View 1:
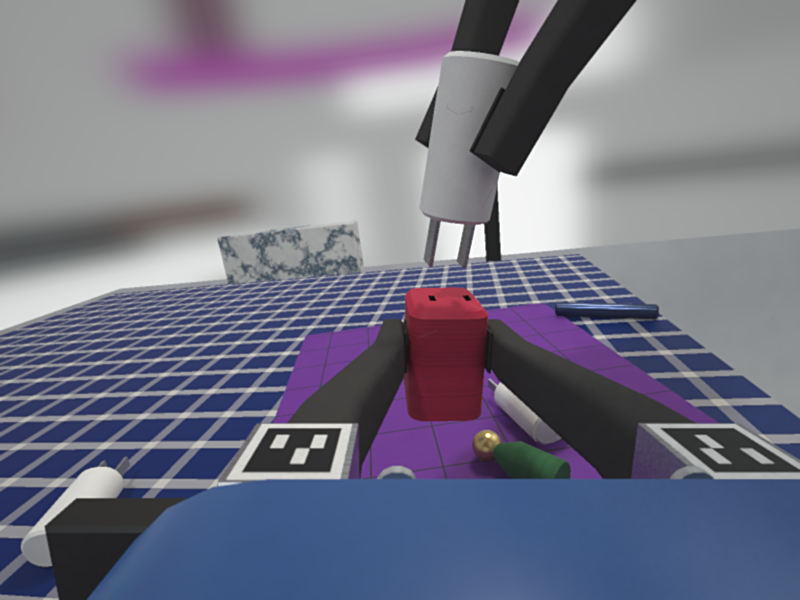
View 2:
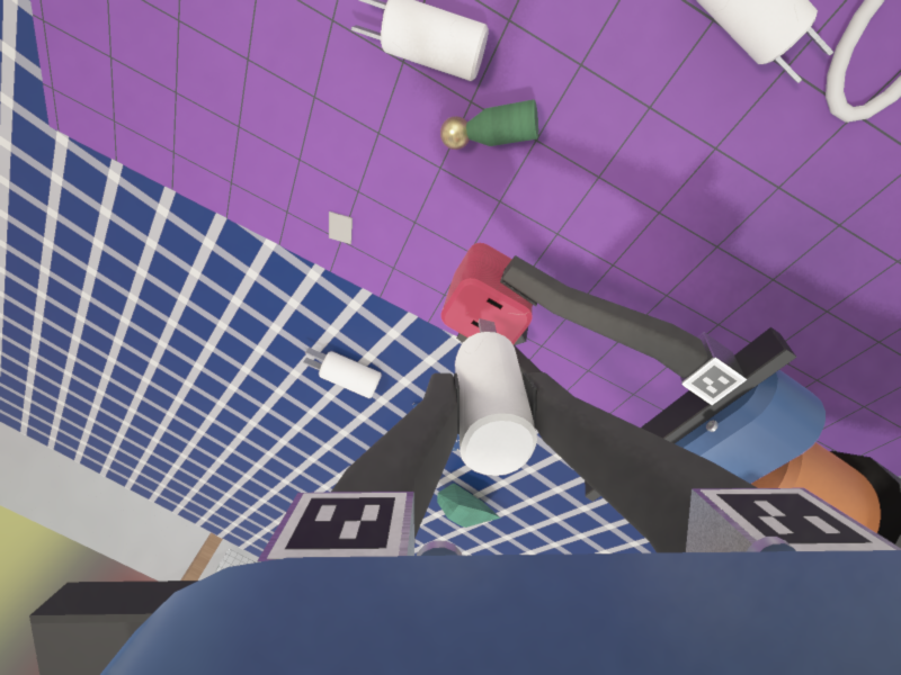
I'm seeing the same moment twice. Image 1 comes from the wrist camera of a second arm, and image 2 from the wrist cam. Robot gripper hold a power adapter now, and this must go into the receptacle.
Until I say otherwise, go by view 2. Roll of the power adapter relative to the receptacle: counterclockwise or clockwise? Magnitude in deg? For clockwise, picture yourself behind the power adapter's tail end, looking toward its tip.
Counterclockwise, 12 degrees
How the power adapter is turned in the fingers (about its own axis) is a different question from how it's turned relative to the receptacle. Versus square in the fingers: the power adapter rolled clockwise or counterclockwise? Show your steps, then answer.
Across its tip, its midline runs from (473, 332) to (488, 336)
Square in the fingers, that would run from (473, 334) to (489, 334)
So it's rolled about 16° clockwise
So: Clockwise
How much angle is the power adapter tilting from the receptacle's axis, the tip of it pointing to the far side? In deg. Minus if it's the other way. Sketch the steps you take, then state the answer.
Tip at (481, 334)
50 mm back along its center line: (494, 417)
If it were straight, that would be at (465, 421)
The difference has a component of 7.5 px to the near side
At about 2.37 px/mm, that's 7.5 / 2.37 = 3.2 mm
Its tail end leans asin(3.2 / 50) = 4° that way, so its tip points to the far side
So: 4
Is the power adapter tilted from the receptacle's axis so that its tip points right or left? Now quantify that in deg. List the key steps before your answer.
Tip at (481, 334)
50 mm back along its center line: (494, 417)
If it were straight, that would be at (465, 421)
The difference has a component of 27.3 px right
At about 3.24 px/mm, that's 27.3 / 3.24 = 8.4 mm
Its tail end leans asin(8.4 / 50) = 10° that way, so its tip points left
So: Left, 10 degrees
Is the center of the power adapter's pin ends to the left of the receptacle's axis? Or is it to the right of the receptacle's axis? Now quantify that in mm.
Left, 0.8 mm
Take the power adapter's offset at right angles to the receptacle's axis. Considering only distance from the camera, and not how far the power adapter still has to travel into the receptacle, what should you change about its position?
Move it closer to the camera
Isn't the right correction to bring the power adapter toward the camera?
Yes
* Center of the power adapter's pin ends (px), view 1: (444, 264)
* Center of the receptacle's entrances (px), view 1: (449, 298)
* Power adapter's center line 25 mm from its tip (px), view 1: (458, 192)
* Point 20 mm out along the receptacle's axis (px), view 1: (451, 242)
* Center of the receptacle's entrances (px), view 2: (486, 314)
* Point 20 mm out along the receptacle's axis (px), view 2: (482, 341)
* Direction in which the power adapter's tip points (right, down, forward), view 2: [-0.02, -0.52, 0.85]
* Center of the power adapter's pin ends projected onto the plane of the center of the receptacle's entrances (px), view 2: (484, 318)
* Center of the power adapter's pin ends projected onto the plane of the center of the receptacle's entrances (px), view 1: (443, 298)
